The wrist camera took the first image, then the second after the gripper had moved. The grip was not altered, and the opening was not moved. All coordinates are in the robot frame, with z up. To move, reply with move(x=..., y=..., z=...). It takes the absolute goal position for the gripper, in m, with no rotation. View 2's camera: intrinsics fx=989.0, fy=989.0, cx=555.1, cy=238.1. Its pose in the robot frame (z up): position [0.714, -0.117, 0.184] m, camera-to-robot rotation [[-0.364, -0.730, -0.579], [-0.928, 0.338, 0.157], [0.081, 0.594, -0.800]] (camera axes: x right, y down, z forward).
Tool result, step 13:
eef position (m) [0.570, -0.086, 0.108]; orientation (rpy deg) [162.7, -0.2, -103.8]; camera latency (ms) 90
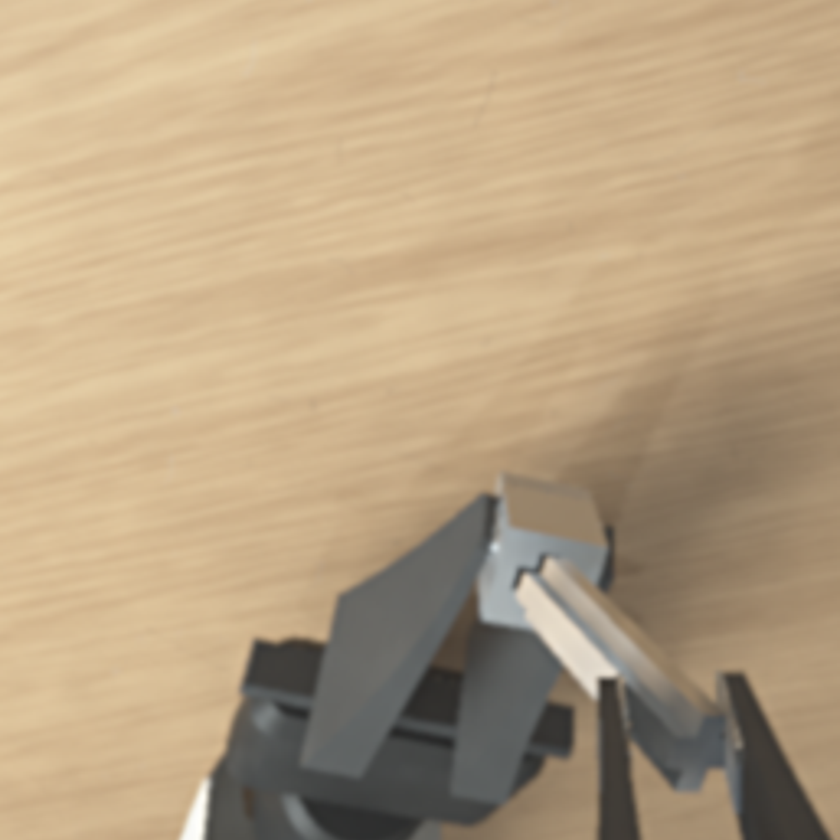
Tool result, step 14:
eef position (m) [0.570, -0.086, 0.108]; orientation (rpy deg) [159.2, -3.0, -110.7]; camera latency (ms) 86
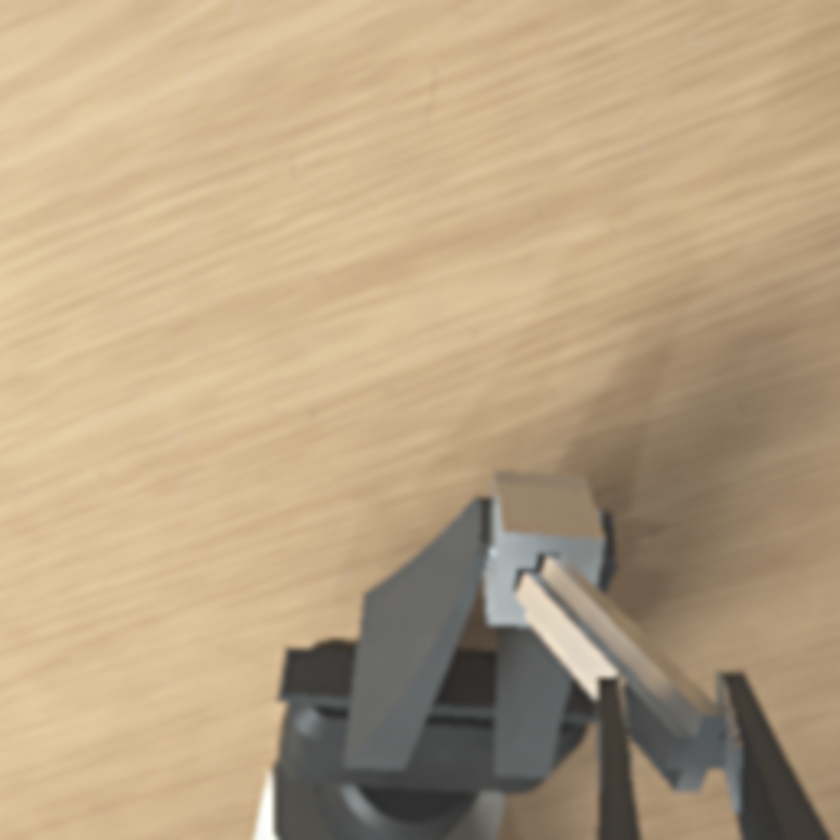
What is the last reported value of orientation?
[159.2, -3.0, -110.7]
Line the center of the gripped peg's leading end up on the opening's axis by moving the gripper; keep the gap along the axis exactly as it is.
move(x=0.568, y=-0.086, z=0.109)
